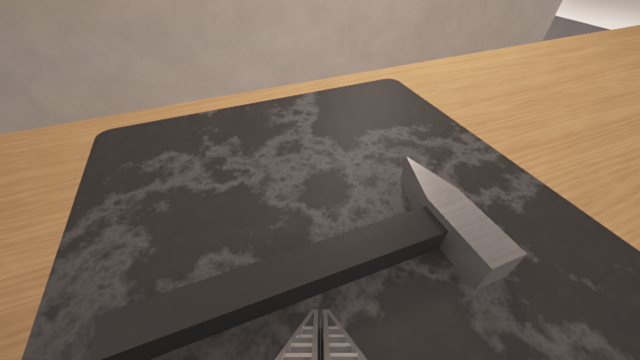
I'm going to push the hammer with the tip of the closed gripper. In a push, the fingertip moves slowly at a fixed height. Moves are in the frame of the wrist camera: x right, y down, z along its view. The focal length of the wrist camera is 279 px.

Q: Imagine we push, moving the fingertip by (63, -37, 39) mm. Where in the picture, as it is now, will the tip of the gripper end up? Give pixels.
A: (428, 229)

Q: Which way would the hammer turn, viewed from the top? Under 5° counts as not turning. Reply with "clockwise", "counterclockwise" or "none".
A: clockwise
